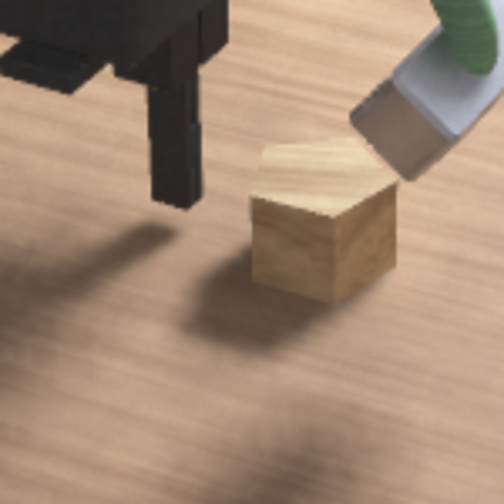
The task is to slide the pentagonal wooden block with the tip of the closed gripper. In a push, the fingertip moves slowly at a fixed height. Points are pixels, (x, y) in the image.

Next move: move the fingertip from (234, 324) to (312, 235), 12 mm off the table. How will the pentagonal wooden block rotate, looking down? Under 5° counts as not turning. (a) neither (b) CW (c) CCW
a
